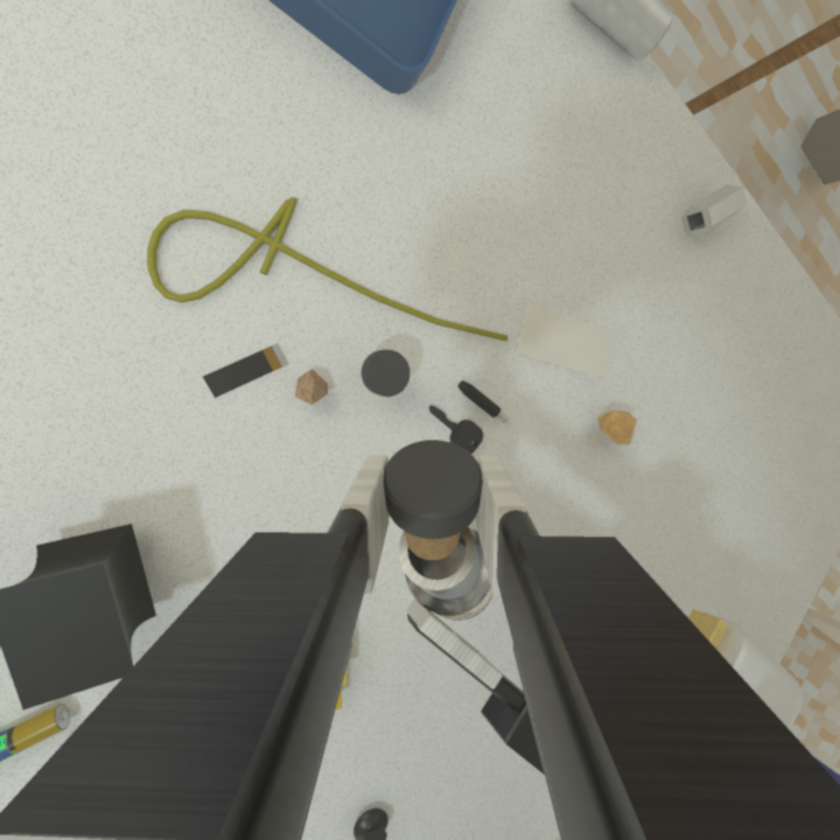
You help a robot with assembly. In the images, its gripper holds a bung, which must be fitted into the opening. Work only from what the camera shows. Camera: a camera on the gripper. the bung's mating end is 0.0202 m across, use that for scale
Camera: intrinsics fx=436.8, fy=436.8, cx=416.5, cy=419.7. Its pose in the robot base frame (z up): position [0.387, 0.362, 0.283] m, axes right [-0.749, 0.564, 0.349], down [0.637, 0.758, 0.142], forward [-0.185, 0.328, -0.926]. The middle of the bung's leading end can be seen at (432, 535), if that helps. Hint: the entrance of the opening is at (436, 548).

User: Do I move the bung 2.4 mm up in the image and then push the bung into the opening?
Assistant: No. That move goes the wrong way. Swing the bung's back end 8° left and 19° down in the image, pivoting on its tip. Move the bung 2.4 mm down in the image. Then guide it straight in.
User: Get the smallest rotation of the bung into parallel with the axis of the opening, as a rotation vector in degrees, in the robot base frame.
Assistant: [-9, 13, 13]
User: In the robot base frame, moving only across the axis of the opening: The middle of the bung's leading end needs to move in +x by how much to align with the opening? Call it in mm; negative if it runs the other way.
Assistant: 1.5
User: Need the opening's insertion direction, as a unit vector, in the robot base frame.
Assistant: [0.00, 0.73, -0.69]
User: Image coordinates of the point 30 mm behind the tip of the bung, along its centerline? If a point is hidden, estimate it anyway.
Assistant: (432, 479)
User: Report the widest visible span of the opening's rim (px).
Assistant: 61 px
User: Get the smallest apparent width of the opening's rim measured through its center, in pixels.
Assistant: 59 px
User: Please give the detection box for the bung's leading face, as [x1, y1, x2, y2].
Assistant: [406, 513, 458, 560]
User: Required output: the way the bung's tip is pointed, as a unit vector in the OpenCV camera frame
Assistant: [0.02, 0.72, 0.70]
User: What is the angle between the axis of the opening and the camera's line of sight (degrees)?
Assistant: 13°
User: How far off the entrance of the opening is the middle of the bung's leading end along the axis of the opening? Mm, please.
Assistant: Hard to tell when looking along the axis: roughly 0 to 12 mm. A side view would help.
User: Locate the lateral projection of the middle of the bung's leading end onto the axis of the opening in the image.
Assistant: (432, 543)
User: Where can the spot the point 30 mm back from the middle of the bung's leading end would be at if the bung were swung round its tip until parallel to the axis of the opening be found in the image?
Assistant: (417, 511)
